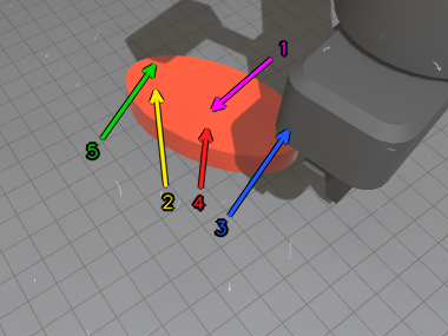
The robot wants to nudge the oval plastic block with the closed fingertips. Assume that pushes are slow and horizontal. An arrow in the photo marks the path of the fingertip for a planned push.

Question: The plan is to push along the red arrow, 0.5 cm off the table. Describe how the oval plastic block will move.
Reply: It slides along with almost no turn.

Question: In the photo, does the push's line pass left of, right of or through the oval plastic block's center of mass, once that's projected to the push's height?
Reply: Through it

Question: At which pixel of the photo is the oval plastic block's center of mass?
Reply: [210, 111]

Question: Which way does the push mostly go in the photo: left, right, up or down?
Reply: up

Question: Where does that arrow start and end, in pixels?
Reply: From [200, 187] to [206, 130]
